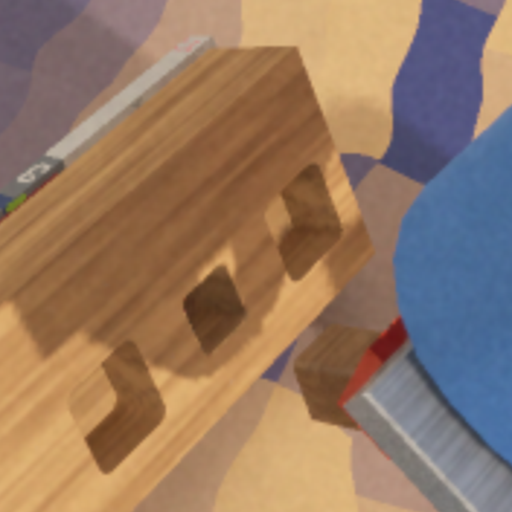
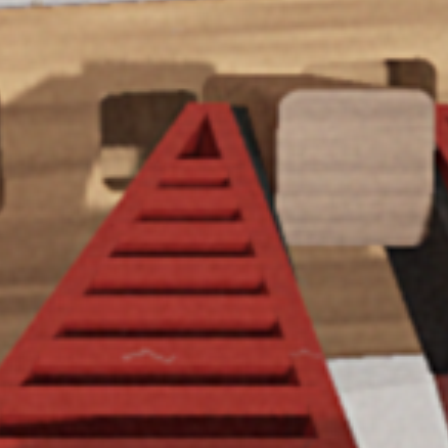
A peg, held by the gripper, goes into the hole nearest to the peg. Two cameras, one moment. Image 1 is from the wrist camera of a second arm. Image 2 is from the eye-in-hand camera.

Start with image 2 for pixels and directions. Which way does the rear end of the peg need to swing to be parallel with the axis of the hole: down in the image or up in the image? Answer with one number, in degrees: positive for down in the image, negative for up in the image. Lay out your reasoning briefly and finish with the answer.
Tip at (261,133)
30 mm back along its center line: (346,165)
If it were straight, that would be at (342,168)
The difference has a component of 3.5 px up in the image
At about 10.83 px/mm, that's 3.5 / 10.83 = 0.3 mm
Its rear end leans asin(0.3 / 30) = 1° that way, so its tip points down in the image
Final answer: 1
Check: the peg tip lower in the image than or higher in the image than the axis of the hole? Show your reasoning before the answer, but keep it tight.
Tip at (261,133), hole at (150,141)
Gap along the axis ≈ 31.9 mm
Pushed straight in, it lands at (205,109)
Its miss has a component of 31.9 px up in the image
Scale that way ≈ 6.94 px/mm
Offset = 31.9 / 6.94 = 4.6 mm
Final answer: higher
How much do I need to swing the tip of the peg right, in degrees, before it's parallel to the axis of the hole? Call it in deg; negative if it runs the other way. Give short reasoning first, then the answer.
Tip at (261,133)
30 mm back along its center line: (346,165)
If it were straight, that would be at (342,168)
The difference has a component of 3.2 px right
At about 10.9 px/mm, that's 3.2 / 10.9 = 0.3 mm
Its rear end leans asin(0.3 / 30) = 1° that way, so its tip points left
Final answer: 1
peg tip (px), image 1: (324,372)
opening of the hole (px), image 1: (216,309)
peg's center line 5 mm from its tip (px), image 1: (346,376)
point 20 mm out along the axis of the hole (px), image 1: (292,320)
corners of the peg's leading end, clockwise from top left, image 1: (290,362), (336,319), (356,380), (313,424)
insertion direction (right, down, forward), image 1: [-0.67, -0.06, 0.74]
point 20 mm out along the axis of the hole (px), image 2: (175,159)
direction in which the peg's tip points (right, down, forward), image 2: [-0.01, -0.09, 1.00]
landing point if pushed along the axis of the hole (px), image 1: (200,349)
